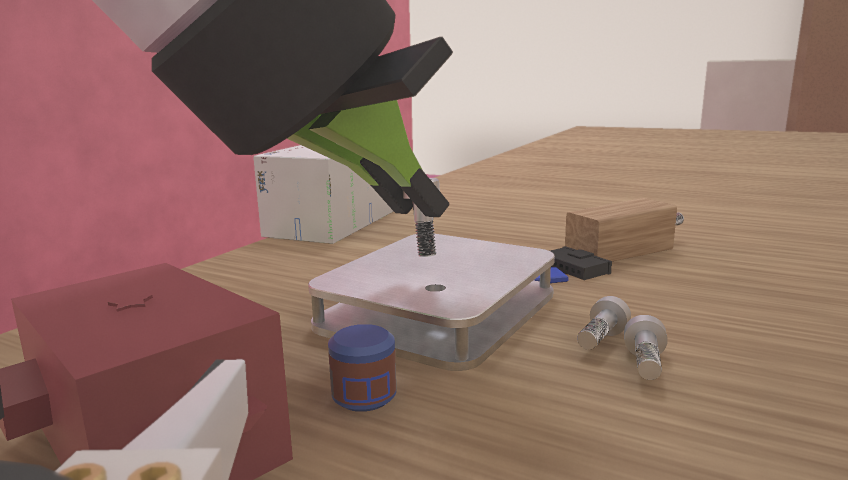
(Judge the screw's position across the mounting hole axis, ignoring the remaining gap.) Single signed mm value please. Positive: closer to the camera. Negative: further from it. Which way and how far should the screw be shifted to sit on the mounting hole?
5.3
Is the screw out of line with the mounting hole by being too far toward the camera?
No
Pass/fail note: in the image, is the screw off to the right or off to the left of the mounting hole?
Off to the left
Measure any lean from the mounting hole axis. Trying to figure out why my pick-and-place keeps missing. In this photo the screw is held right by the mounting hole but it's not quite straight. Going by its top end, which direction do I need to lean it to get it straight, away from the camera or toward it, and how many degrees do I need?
Toward the camera, 6°
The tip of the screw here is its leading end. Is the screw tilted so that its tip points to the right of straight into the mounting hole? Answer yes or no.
yes
